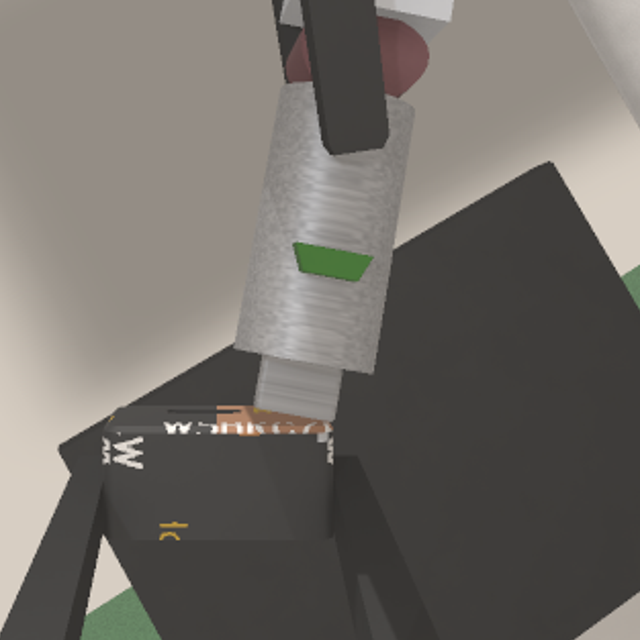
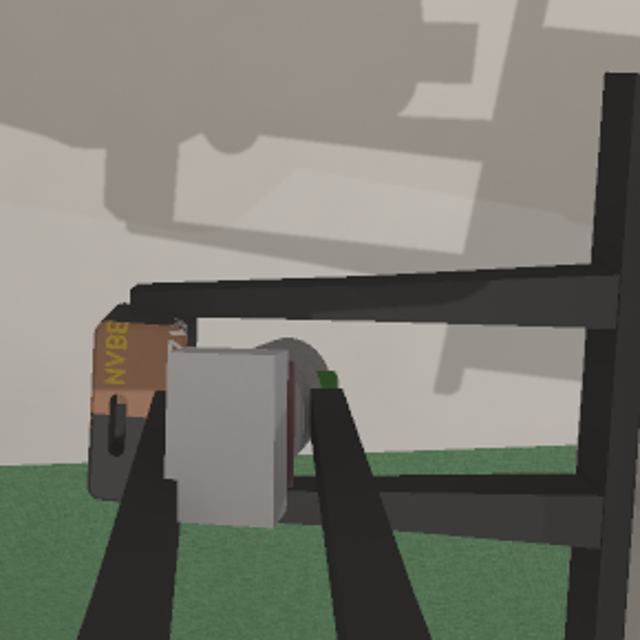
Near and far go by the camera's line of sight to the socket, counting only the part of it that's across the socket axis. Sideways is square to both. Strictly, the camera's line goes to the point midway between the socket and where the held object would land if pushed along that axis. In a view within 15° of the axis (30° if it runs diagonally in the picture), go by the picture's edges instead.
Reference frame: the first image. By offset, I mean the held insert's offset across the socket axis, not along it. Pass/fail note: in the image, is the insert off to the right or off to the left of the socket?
Off to the right
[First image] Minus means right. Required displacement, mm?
12.1 mm
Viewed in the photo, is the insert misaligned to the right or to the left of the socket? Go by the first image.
Right
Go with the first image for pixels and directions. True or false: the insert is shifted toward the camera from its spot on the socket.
True
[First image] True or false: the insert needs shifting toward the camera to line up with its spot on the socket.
False
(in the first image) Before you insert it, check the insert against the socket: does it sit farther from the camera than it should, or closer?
Closer
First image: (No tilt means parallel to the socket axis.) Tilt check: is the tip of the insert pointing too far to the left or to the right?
left
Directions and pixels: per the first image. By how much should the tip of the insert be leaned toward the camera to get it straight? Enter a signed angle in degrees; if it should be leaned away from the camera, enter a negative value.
-7°
